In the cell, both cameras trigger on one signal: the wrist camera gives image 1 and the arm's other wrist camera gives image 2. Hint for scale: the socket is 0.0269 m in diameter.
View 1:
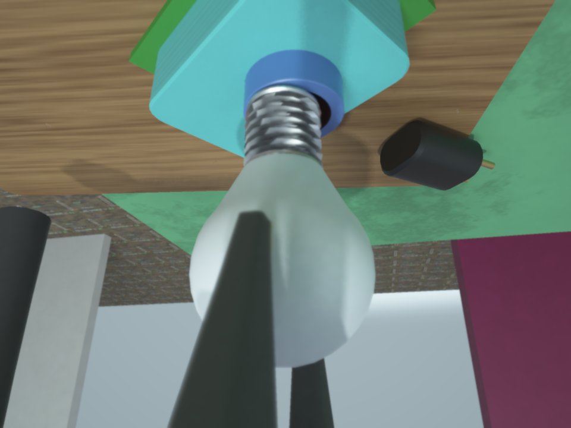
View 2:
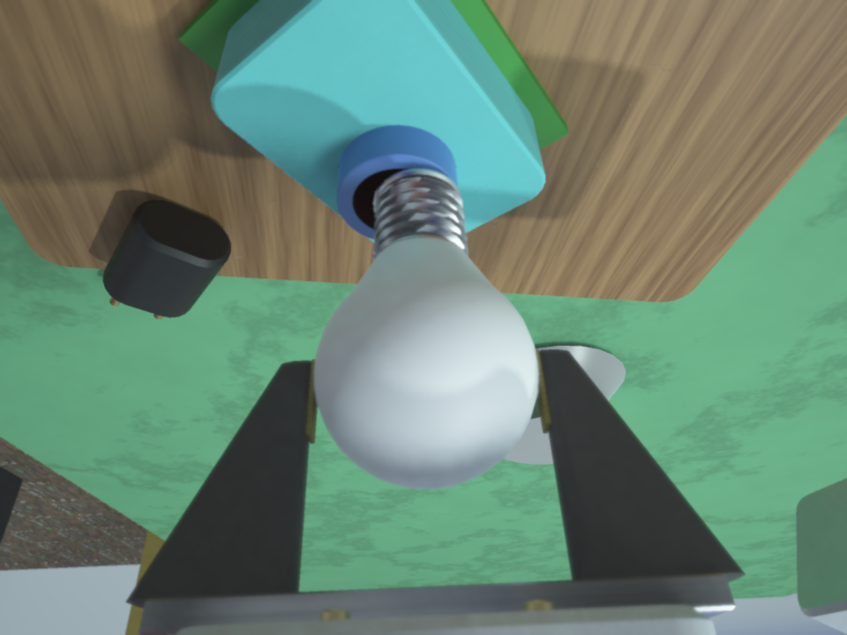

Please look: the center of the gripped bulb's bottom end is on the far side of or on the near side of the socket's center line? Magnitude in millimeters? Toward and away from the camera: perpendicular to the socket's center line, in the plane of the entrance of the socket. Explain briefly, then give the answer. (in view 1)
View 1: leading end at (283, 109), socket at (293, 115)
View 2: leading end at (418, 200), socket at (398, 203)
Let g be the gap along the axis, d the offset away from view 1's camera, and s the offset to the right in view 1
s ≈ -3.7 mm
In view 1 it looks -2.1 mm out along the axis: 0.79 g + 0.61 d + 0.01 s = -2.1
In view 2 it looks 5.8 mm across the axis (right is positive): -0.99 d - 0.17 s = 5.8
Solving: g = 1.4 mm, d = -5.2 mm
=> 5.2 mm to the near side

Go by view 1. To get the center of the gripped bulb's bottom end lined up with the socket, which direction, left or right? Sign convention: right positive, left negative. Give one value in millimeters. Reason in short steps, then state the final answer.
Leading end at (283, 109), socket at (293, 115)
Gap along the axis ≈ 1.5 mm
Pushed straight in, it lands at (283, 105)
Its miss has a component of 10.5 px left
Scale that way ≈ 2.84 px/mm
Offset = 10.5 / 2.84 = 3.7 mm
=> 3.7

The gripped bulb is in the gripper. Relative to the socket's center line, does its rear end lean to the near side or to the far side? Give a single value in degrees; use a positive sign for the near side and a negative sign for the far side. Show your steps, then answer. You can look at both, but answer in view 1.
If it were straight, the gripped bulb would be seen about 52° from end-on
It's seen about 52° from end-on
Its rear end leans 52 - 52 = 0°
=> 0
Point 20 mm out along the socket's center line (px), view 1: (294, 163)
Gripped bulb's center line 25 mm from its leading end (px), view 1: (282, 172)
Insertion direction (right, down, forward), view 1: [0.00, -0.92, 0.40]
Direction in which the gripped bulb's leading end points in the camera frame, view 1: [0.00, -0.92, 0.40]
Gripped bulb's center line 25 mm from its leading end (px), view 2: (421, 267)
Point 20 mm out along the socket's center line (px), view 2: (399, 255)
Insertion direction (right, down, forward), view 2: [-0.04, -0.83, 0.56]
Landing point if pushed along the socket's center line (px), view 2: (418, 196)
